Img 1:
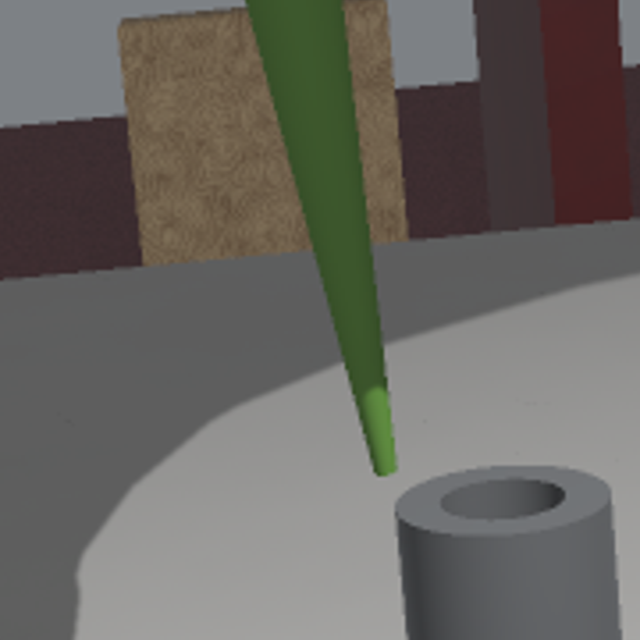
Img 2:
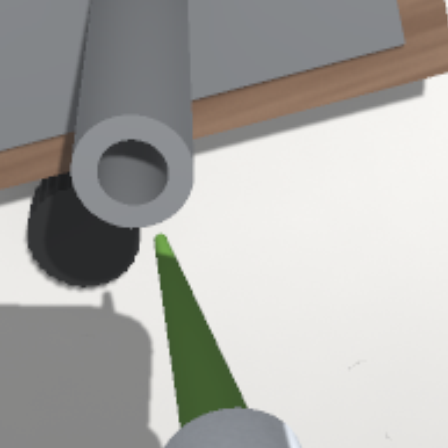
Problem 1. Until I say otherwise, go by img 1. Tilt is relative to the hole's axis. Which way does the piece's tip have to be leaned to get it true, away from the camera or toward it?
Toward
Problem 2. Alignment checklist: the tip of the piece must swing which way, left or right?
left
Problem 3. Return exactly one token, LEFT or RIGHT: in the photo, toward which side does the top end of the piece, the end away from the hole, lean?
LEFT
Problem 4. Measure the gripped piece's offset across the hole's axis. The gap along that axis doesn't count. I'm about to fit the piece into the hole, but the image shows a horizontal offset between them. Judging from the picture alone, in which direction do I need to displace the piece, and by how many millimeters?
Right, 9 mm.
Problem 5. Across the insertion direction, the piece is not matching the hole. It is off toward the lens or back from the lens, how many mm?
Back from the lens, 4 mm.
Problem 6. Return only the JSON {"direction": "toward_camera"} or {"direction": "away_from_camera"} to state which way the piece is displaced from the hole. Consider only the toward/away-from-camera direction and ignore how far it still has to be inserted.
{"direction": "away_from_camera"}
